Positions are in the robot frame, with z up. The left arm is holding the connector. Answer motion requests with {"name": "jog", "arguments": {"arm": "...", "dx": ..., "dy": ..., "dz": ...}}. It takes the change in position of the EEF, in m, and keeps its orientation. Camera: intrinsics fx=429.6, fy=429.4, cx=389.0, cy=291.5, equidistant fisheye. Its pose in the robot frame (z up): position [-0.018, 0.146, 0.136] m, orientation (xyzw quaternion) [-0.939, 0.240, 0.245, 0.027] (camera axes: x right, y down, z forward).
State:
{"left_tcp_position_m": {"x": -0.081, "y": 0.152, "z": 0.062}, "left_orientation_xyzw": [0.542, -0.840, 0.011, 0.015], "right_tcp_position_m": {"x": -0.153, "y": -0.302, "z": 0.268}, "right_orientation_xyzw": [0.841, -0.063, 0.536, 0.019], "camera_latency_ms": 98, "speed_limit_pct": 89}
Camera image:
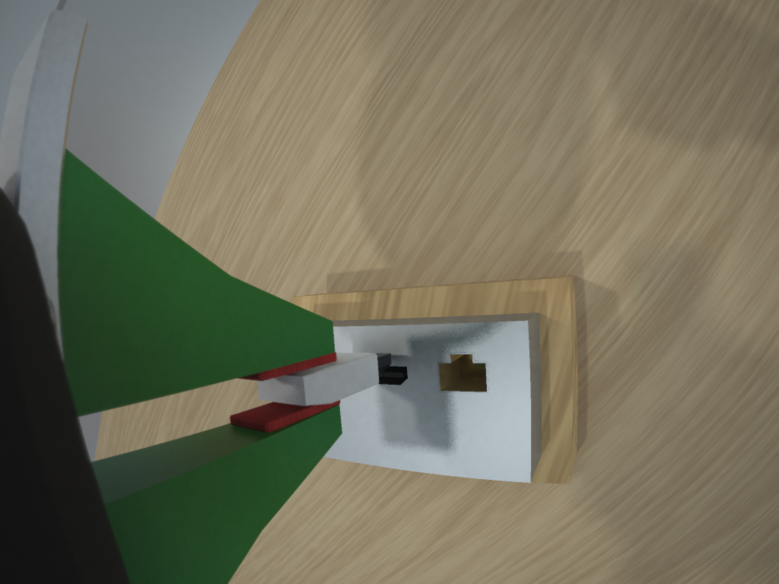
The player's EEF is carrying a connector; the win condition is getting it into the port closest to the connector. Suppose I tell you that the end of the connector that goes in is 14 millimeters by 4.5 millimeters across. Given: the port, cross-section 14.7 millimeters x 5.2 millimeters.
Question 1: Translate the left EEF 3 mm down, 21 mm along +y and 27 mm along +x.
{"name": "jog", "arguments": {"arm": "left", "dx": 0.027, "dy": 0.021, "dz": -0.003}}
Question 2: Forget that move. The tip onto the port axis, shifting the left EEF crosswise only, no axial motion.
{"name": "jog", "arguments": {"arm": "left", "dx": 0.000, "dy": -0.005, "dz": 0.000}}
